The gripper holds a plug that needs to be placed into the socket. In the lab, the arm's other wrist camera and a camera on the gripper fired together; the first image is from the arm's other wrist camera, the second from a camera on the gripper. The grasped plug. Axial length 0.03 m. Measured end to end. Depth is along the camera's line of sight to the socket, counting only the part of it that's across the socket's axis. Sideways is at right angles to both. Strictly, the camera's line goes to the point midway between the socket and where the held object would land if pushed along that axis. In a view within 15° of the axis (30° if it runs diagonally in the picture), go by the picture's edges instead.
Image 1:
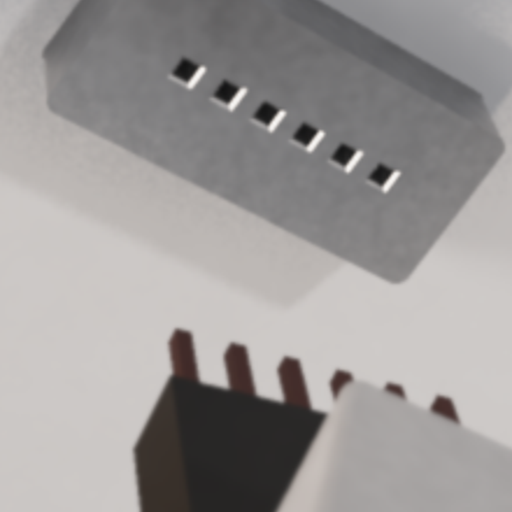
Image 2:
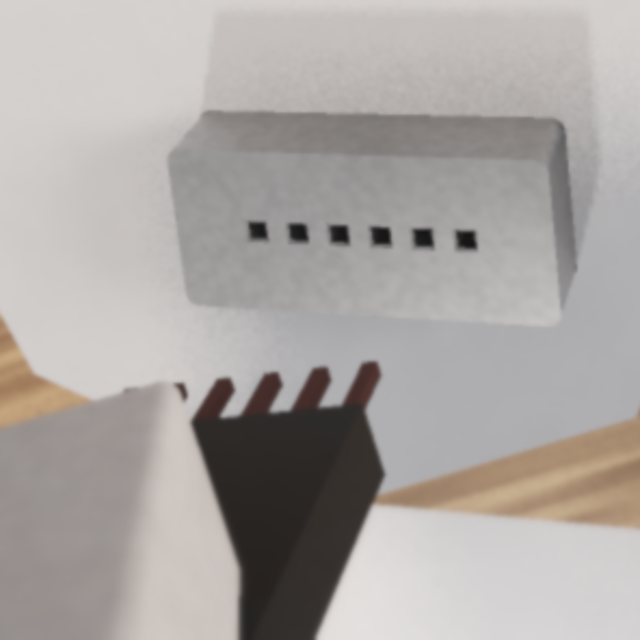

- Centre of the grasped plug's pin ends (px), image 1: [314, 371]
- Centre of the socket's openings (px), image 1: [287, 126]
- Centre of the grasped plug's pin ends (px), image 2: [249, 381]
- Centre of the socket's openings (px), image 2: [359, 236]
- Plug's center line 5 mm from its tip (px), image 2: [213, 443]
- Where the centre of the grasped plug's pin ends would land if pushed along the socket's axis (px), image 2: [356, 199]
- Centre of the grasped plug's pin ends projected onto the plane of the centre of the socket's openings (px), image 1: [259, 160]

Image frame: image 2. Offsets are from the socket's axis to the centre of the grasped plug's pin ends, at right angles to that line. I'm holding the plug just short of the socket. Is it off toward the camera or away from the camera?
It's off toward the camera.

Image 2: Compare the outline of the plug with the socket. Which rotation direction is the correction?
Clockwise

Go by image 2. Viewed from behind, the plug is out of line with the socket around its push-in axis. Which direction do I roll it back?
Clockwise

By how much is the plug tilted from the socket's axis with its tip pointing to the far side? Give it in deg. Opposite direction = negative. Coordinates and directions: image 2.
0

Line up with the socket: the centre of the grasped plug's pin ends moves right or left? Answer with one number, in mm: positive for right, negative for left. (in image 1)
+1.8
